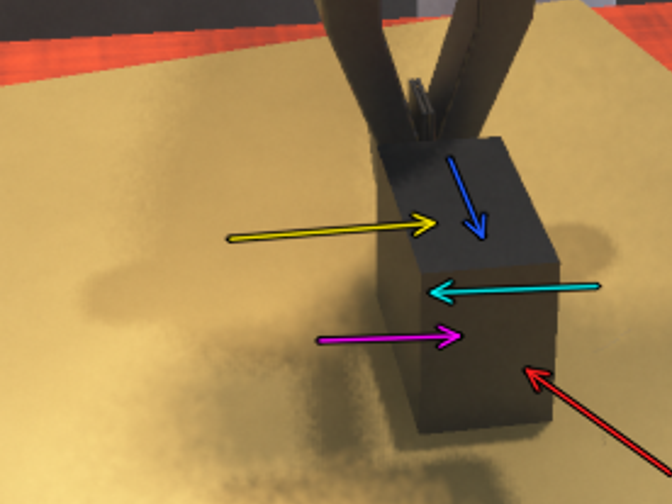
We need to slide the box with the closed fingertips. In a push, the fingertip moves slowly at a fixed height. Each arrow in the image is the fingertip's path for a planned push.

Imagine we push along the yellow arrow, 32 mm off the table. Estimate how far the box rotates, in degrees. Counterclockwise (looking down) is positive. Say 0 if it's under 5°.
-15
